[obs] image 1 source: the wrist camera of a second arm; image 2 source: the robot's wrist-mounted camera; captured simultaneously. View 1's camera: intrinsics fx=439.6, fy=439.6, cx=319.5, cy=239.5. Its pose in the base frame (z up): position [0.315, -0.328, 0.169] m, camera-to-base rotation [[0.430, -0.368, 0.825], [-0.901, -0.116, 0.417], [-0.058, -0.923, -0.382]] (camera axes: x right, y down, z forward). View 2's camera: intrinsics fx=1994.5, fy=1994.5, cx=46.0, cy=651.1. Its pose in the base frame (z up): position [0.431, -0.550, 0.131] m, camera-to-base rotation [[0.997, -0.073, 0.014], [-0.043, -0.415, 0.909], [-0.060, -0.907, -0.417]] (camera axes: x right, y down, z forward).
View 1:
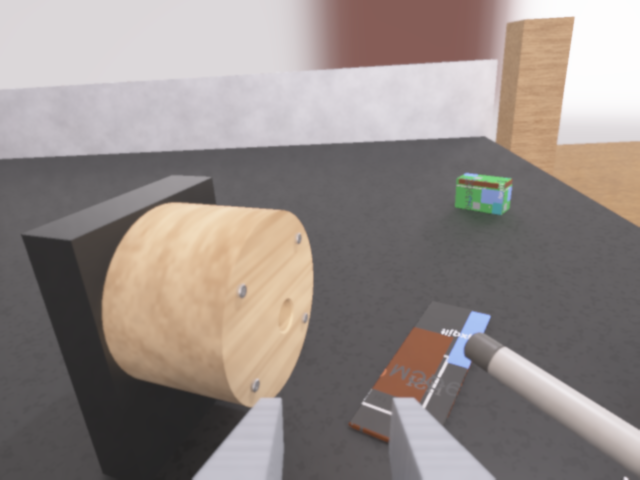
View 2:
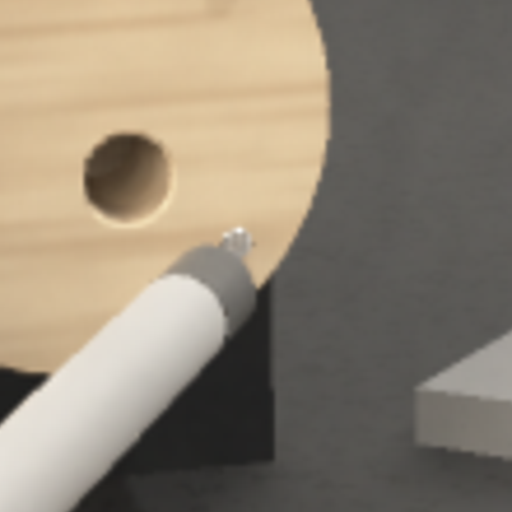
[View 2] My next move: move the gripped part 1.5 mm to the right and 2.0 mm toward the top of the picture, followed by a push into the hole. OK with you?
Not yet. That move goes the wrong way. Swing the gripped part's back end 32 degrees to the right and 9 degrees toward the top of the picture, pivoting on its leading end. Shift the gripped part 1.5 mm to the right and 2.0 mm toward the bottom of the picture. Then guide it straight in.
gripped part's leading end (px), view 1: (471, 343)
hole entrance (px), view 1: (286, 315)
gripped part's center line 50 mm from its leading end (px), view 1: (617, 439)
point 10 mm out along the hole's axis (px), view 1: (307, 319)
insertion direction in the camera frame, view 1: [-0.93, -0.09, 0.35]
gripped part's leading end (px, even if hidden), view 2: (215, 285)
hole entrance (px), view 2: (128, 180)
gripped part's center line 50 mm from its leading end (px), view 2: (37, 465)
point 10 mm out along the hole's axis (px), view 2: (139, 192)
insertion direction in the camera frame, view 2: [-0.12, -0.41, 0.90]
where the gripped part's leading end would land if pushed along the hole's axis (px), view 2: (119, 166)
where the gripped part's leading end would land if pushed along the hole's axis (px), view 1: (284, 313)
